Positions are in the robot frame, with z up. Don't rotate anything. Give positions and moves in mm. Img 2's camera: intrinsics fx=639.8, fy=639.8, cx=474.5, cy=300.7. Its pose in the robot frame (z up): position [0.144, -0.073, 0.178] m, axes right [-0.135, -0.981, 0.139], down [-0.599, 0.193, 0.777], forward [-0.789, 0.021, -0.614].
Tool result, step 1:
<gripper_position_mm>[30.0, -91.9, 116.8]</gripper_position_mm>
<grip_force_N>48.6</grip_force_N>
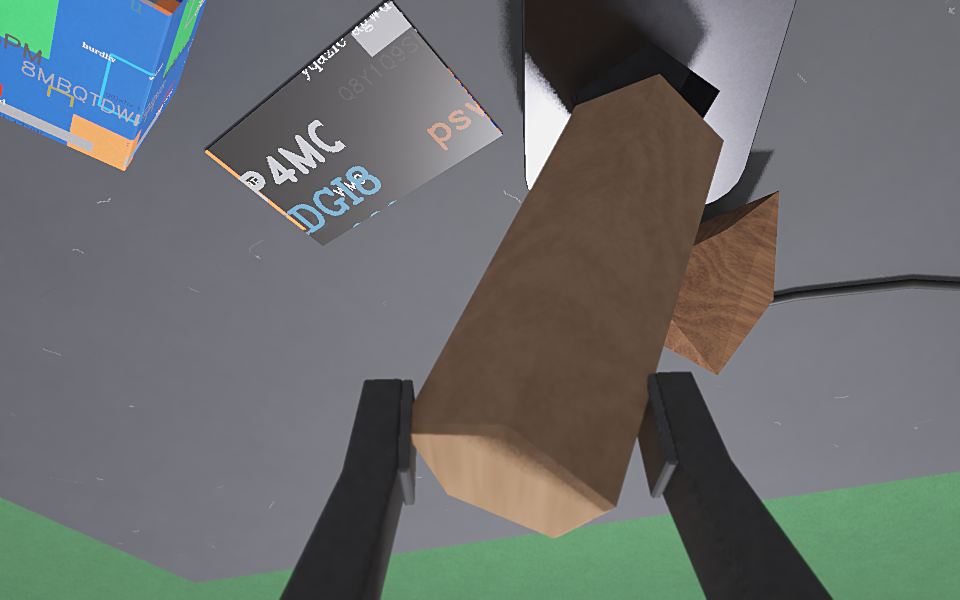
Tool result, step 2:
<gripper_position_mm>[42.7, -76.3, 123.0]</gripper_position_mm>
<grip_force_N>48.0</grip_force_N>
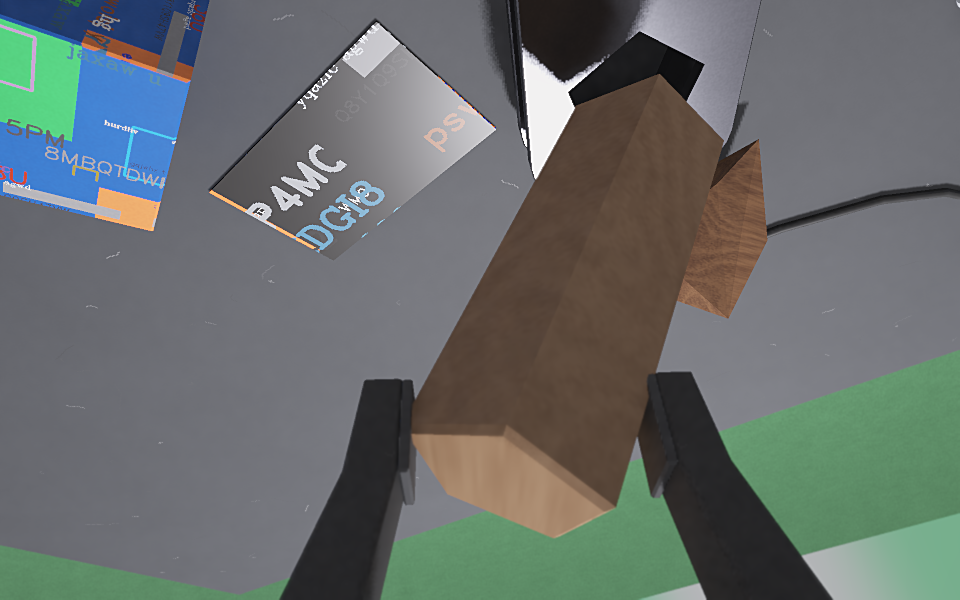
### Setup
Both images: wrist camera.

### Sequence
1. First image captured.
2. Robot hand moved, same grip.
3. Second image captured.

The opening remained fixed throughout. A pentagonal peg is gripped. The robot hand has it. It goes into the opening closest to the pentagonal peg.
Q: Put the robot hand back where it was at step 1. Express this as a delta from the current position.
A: [-12.7, -15.6, -6.2]

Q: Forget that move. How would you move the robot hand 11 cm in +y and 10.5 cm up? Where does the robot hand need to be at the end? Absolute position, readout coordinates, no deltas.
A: [42.7, 33.7, 228.0]
